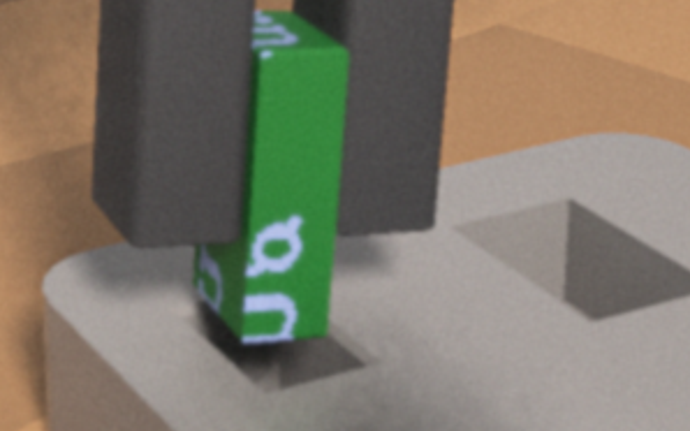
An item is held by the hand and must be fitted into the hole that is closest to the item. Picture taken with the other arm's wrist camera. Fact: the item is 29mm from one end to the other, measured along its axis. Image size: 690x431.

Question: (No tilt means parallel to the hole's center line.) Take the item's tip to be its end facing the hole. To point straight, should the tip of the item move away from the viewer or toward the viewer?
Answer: away
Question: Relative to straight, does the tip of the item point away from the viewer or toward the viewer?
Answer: toward
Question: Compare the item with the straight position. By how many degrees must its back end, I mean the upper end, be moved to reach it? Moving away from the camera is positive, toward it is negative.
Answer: -5.9°
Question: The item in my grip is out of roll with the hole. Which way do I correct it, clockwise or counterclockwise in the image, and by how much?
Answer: Counterclockwise, by 9.2°.
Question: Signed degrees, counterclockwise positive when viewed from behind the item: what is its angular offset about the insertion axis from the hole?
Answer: -9.2
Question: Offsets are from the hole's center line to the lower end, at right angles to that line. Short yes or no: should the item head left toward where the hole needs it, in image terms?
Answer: No
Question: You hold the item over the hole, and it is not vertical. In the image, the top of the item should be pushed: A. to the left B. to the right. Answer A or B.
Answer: A
